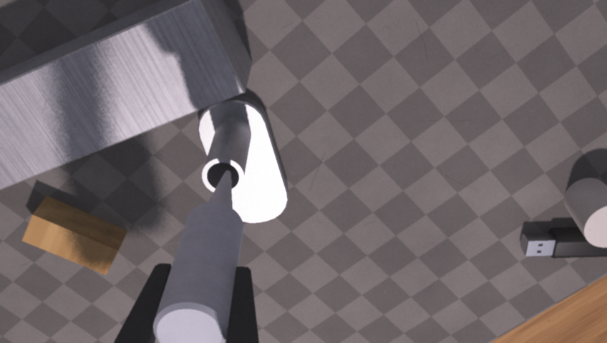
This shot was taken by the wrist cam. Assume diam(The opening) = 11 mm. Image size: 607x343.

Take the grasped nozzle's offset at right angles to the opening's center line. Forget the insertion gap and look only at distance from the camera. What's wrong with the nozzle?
Too close to the camera.
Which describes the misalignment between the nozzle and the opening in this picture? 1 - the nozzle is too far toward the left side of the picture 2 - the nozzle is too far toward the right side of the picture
2
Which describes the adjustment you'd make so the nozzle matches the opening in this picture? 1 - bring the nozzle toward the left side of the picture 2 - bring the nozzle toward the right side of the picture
1
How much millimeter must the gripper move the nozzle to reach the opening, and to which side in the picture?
1 mm to the left
